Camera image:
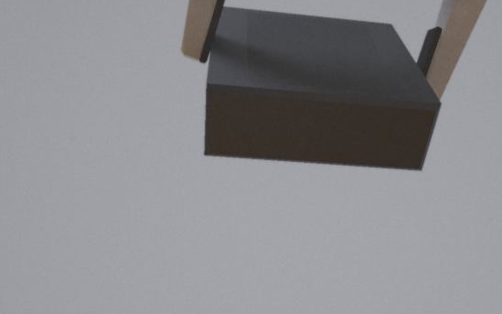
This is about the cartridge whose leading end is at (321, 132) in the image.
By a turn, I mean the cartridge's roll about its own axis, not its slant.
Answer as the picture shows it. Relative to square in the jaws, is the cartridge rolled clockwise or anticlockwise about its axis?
anticlockwise

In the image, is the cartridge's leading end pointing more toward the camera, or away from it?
toward

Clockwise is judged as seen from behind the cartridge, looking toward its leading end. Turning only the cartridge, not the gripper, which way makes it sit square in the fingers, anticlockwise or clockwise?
anticlockwise
